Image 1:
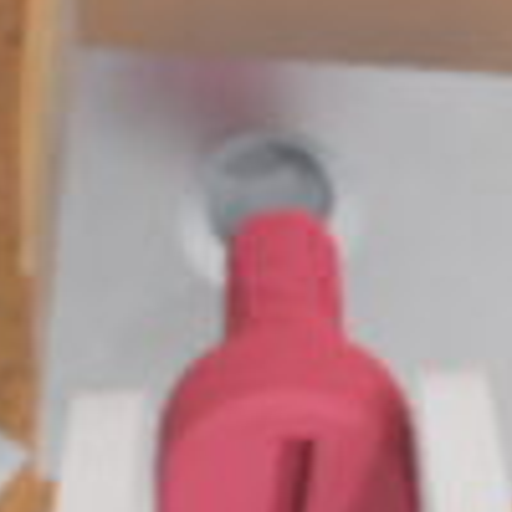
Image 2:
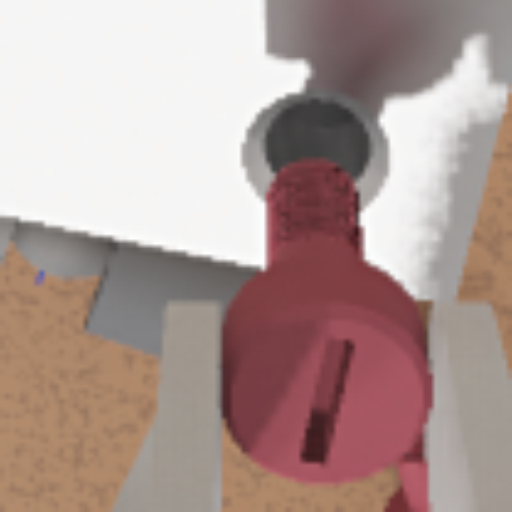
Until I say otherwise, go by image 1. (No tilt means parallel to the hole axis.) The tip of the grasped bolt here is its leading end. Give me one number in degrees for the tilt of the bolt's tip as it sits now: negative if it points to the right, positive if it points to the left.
-5°
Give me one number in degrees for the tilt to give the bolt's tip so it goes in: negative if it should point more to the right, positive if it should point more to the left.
+5°
